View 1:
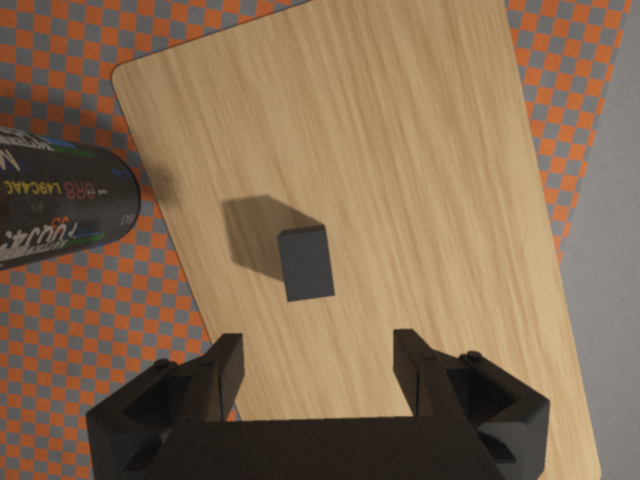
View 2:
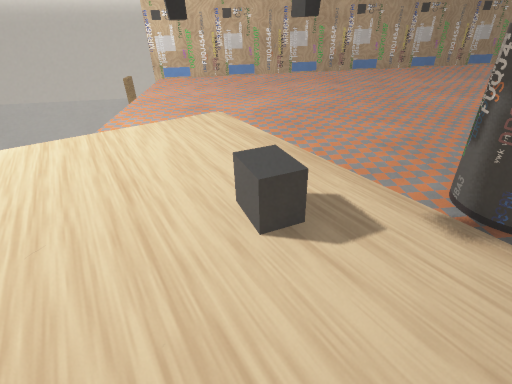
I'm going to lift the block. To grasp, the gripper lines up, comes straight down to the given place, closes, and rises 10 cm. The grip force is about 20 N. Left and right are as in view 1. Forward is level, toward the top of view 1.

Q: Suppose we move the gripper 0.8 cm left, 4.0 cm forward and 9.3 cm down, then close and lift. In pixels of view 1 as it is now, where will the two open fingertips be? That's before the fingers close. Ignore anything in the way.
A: (259, 233) and (351, 231)

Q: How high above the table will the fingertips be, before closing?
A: 2.3 cm

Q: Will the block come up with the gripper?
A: Yes.

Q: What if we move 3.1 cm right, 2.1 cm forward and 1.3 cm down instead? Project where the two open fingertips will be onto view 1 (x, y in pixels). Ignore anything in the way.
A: (317, 296) and (455, 293)

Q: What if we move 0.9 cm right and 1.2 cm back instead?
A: (267, 380) and (413, 376)

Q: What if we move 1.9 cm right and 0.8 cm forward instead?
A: (289, 335) and (439, 332)

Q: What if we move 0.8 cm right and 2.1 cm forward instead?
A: (261, 305) and (413, 302)
